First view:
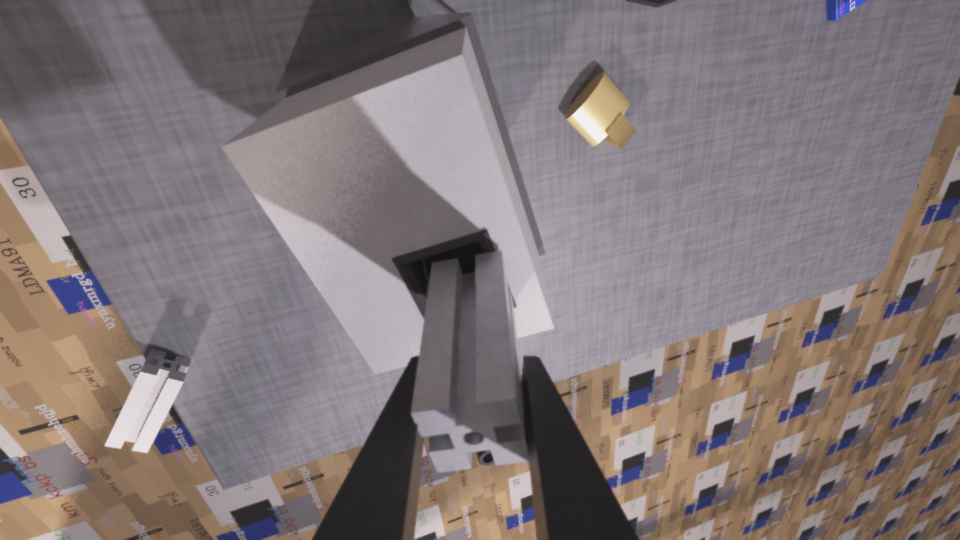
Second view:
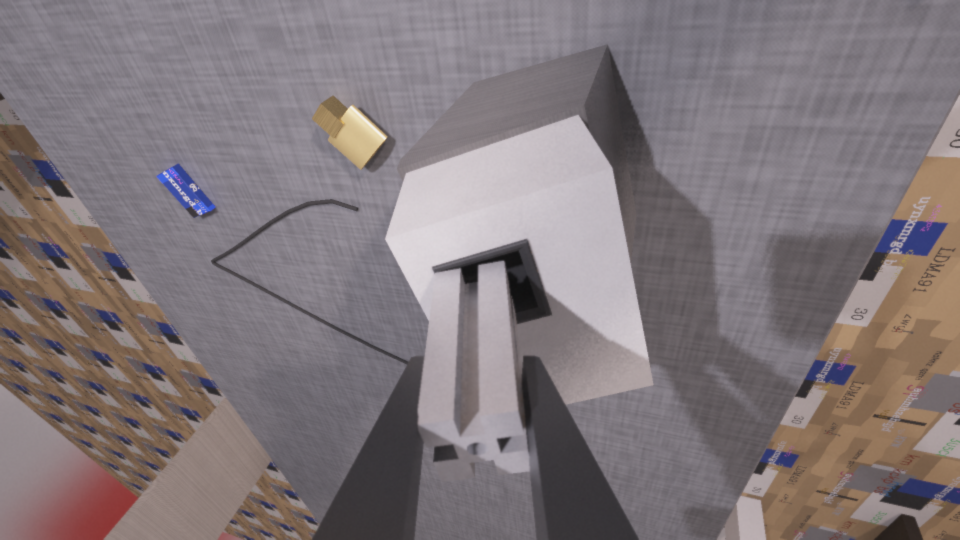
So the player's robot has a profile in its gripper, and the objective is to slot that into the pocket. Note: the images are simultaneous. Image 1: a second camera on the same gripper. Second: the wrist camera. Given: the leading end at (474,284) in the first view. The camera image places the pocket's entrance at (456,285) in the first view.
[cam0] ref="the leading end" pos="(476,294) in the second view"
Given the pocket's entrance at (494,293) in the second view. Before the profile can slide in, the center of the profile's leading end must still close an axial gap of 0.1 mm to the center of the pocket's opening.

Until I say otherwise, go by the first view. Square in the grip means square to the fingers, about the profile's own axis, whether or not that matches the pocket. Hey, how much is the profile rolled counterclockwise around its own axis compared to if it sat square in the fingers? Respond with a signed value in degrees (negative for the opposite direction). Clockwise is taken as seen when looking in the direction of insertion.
12
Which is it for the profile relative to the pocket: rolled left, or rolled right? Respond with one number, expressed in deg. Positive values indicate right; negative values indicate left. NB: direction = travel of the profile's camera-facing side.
7
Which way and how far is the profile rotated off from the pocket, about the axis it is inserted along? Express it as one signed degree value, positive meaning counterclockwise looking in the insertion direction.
-7°
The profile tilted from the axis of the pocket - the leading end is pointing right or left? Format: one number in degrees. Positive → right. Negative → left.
0
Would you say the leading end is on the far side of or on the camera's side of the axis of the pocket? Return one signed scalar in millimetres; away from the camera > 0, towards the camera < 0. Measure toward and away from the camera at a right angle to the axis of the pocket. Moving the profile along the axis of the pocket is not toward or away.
-0.4
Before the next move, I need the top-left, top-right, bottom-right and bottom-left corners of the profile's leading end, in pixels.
(432,262), (501,250), (513,305), (449,316)
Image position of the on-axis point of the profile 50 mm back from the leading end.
(473,431)
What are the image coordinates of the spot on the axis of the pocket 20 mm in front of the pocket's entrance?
(453,331)
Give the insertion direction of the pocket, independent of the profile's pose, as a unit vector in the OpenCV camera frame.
[0.00, -0.57, 0.82]
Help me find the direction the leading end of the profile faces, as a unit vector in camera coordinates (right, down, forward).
[0.00, -0.57, 0.82]
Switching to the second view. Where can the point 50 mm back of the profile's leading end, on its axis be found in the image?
(477,441)
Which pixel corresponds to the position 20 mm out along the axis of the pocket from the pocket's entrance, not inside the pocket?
(496,340)
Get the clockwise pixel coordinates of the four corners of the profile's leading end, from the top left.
(435,273), (504,260), (515,314), (451,324)
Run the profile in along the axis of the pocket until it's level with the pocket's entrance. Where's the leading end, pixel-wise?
(476,294)
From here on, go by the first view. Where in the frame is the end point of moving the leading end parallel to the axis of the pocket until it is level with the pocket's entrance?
(474,284)
